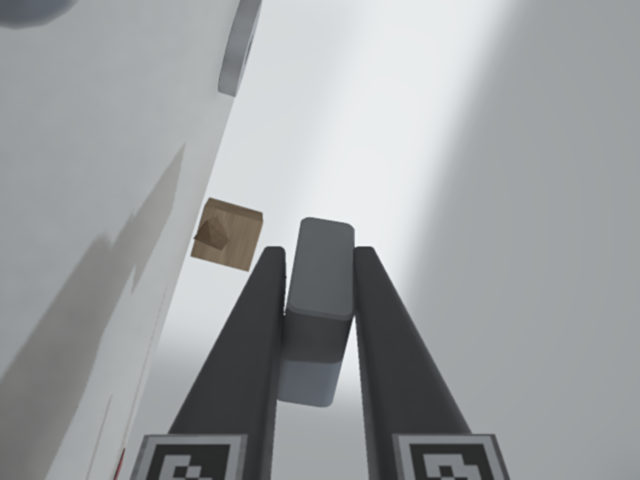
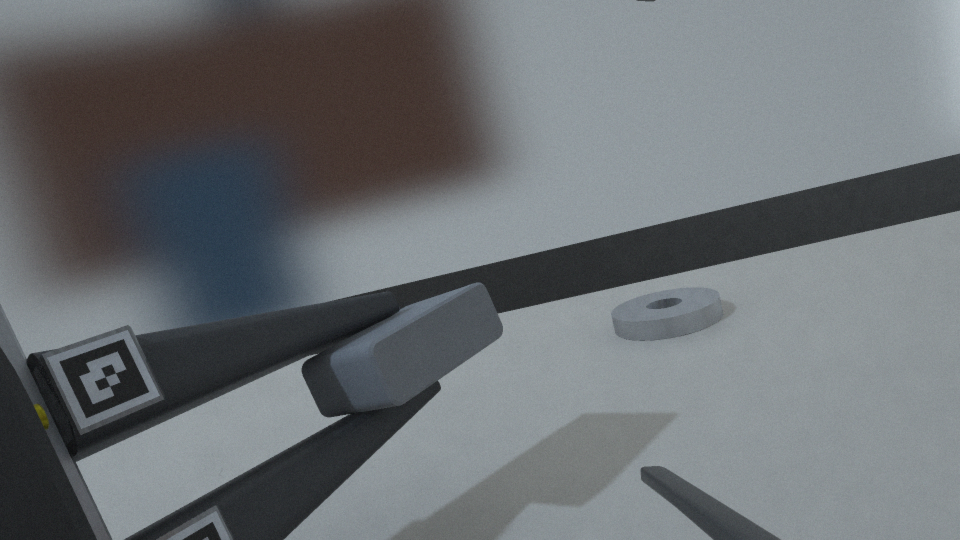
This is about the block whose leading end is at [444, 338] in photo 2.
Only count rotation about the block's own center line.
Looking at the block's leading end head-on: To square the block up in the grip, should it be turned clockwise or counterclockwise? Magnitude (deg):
4° clockwise
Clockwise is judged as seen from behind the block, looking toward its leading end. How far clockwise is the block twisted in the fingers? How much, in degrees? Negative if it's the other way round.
4
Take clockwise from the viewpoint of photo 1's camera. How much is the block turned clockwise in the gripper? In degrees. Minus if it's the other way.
4
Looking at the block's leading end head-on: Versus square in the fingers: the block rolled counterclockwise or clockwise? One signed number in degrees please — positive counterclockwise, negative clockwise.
4
